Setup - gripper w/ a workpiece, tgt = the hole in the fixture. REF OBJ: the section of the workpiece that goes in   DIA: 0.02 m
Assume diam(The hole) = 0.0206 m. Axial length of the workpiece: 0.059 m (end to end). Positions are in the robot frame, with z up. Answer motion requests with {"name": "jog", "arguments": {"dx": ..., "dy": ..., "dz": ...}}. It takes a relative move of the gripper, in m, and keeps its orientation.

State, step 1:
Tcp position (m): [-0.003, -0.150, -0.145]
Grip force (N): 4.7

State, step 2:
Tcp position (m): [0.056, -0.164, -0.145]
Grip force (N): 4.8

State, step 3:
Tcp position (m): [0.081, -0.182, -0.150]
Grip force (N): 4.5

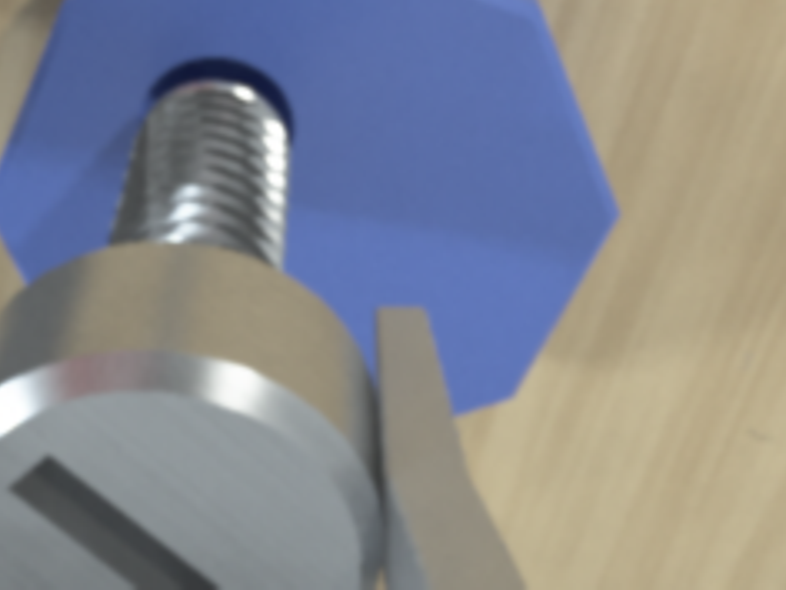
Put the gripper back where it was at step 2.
{"name": "jog", "arguments": {"dx": -0.025, "dy": 0.018, "dz": 0.005}}
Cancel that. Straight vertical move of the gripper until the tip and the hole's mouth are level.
{"name": "jog", "arguments": {"dx": 0.000, "dy": 0.000, "dz": -0.004}}
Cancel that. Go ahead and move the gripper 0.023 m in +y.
{"name": "jog", "arguments": {"dx": 0.000, "dy": 0.023, "dz": 0.000}}
